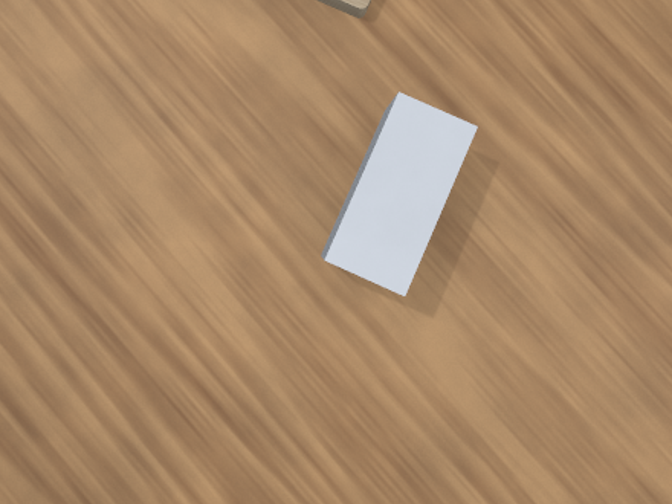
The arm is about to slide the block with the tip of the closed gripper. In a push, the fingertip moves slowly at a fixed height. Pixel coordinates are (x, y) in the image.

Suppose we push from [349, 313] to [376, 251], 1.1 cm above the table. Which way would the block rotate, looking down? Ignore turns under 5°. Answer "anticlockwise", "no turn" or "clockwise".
no turn
